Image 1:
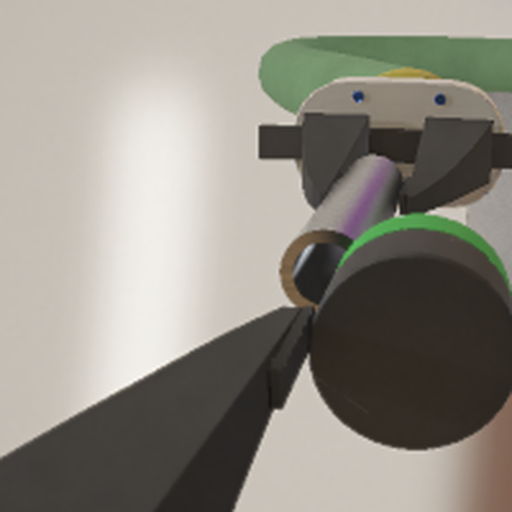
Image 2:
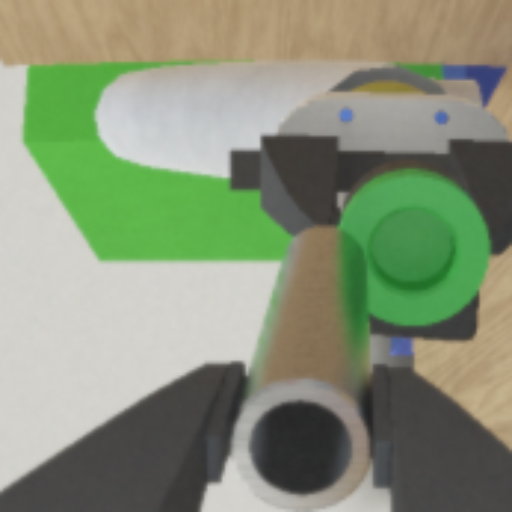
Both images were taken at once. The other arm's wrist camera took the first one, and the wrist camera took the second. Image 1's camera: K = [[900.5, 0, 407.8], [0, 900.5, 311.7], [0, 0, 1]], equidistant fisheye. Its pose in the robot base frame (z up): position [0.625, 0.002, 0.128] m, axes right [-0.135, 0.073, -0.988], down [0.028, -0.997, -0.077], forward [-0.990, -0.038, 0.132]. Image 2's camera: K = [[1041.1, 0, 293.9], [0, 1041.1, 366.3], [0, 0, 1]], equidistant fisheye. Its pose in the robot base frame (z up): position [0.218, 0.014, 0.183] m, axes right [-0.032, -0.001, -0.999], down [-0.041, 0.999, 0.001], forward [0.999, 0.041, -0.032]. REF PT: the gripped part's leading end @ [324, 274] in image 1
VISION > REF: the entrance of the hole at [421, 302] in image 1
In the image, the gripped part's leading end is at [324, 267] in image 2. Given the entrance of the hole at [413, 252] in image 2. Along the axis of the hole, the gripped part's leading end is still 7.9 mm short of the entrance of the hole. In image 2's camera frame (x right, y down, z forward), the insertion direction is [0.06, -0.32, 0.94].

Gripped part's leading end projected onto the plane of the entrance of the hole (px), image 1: [318, 285]
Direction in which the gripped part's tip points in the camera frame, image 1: [-0.06, 0.32, -0.95]
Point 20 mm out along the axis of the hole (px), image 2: [418, 273]
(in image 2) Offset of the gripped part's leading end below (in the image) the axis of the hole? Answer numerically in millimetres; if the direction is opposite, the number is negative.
+2.1
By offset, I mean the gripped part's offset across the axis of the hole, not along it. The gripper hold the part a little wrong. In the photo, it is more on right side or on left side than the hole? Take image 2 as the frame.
Left side
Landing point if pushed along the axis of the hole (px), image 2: [325, 259]
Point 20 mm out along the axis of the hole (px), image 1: [426, 273]
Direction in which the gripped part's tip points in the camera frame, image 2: [0.06, -0.32, 0.94]
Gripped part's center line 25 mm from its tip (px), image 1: [341, 244]
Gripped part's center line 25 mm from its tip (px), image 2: [320, 297]
